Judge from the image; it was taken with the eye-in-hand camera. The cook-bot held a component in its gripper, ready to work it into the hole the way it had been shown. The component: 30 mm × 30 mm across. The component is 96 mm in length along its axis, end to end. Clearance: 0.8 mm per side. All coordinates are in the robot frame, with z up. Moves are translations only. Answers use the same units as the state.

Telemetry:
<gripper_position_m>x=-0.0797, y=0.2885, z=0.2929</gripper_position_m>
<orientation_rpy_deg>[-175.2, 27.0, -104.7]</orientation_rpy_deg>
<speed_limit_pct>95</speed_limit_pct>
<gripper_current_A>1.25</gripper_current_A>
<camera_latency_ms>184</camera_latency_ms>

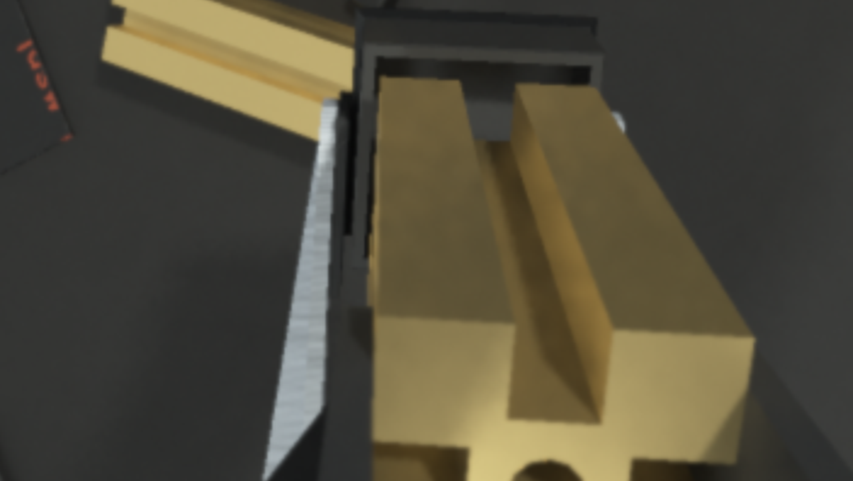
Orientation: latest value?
[-175.2, 27.0, -104.7]

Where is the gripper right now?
x=-0.0797, y=0.2885, z=0.2929

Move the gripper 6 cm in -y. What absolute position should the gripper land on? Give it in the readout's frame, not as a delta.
x=-0.0797, y=0.2285, z=0.2929
